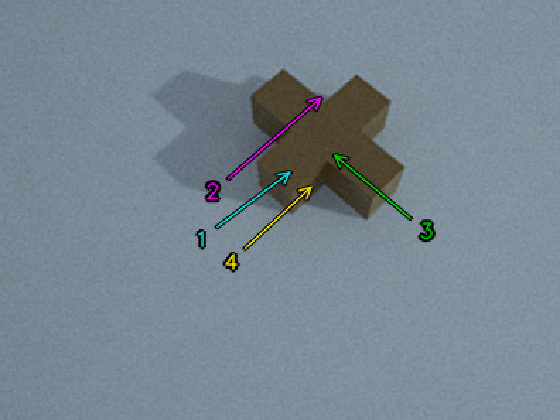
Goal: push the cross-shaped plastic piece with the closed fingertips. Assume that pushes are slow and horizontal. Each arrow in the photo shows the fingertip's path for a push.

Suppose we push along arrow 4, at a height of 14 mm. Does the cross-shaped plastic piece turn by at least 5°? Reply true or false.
true
